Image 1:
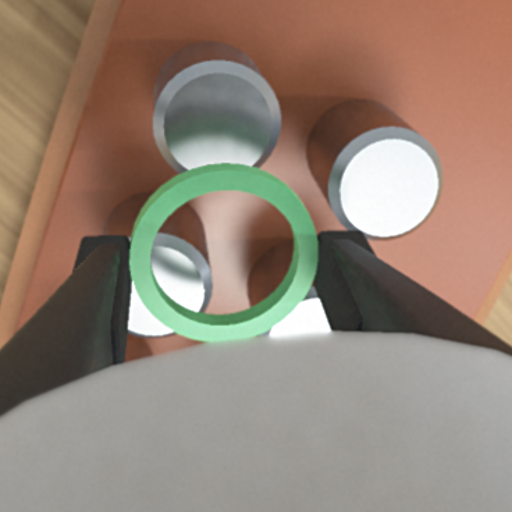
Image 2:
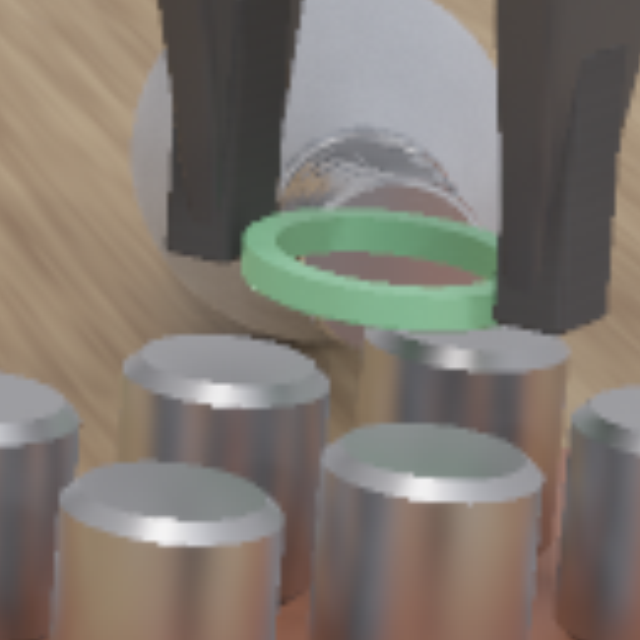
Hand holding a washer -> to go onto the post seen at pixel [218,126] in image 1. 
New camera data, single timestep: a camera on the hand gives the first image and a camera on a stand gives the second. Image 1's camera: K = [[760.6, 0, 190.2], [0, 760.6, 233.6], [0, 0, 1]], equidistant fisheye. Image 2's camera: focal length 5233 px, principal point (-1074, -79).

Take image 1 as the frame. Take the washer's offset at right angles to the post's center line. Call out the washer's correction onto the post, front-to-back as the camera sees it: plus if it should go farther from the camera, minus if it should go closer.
-20.6 mm
